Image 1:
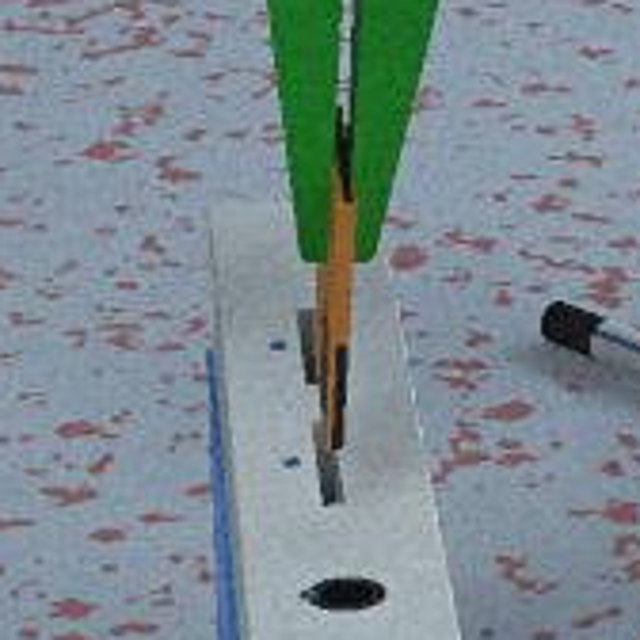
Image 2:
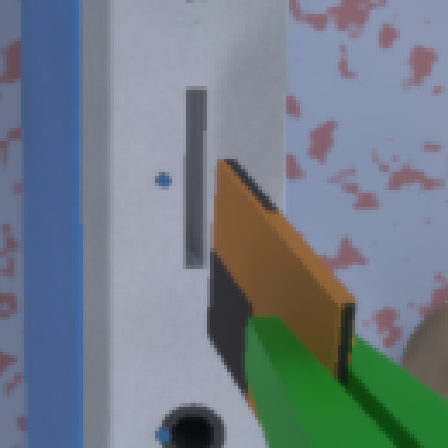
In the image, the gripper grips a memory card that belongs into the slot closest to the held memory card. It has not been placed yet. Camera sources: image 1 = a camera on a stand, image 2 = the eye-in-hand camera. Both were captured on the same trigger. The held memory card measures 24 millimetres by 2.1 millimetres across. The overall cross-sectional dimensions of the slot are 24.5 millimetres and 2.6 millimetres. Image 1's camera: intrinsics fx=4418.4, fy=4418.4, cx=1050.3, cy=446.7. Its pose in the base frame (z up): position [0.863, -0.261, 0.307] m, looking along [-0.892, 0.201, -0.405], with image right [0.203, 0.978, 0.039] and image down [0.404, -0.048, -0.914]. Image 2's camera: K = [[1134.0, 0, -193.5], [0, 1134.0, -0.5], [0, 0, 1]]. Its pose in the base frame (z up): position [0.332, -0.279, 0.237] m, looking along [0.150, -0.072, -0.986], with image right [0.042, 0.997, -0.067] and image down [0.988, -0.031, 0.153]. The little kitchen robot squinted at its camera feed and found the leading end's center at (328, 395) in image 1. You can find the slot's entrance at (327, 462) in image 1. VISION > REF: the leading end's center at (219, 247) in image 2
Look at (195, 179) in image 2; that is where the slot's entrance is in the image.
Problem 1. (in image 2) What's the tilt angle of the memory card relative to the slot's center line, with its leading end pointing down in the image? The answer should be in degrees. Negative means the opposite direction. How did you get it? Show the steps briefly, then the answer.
Leading end at (219, 247)
10 mm back along its center line: (249, 290)
If it were straight, that would be at (244, 279)
The difference has a component of 11.3 px down in the image
At about 8.33 px/mm, that's 11.3 / 8.33 = 1.4 mm
Its back end leans asin(1.4 / 10) = 8° that way, so its leading end points up in the image
=> -8

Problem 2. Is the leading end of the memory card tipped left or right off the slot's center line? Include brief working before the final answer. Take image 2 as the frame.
Leading end at (219, 247)
10 mm back along its center line: (249, 290)
If it were straight, that would be at (244, 279)
The difference has a component of 5.9 px right
At about 8.96 px/mm, that's 5.9 / 8.96 = 0.7 mm
Its back end leans asin(0.7 / 10) = 4° that way, so its leading end points left
=> left

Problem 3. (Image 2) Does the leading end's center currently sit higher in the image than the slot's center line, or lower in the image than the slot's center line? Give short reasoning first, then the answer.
Leading end at (219, 247), slot at (195, 179)
Gap along the axis ≈ 10.8 mm
Pushed straight in, it lands at (195, 217)
Its miss has a component of 37.8 px down in the image
Scale that way ≈ 7.3 px/mm
Offset = 37.8 / 7.3 = 5.2 mm
=> lower
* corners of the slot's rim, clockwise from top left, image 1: (310, 421), (332, 420), (345, 504), (322, 506)
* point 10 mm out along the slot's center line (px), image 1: (325, 384)
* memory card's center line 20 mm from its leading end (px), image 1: (335, 245)
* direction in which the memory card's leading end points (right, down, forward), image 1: [-0.13, 0.85, 0.51]
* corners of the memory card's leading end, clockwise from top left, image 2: (216, 157), (233, 157), (222, 332), (205, 333)
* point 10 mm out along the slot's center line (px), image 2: (217, 204)
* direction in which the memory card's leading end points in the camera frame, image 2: [0.00, -0.29, 0.96]
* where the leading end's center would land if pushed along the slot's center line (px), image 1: (330, 480)
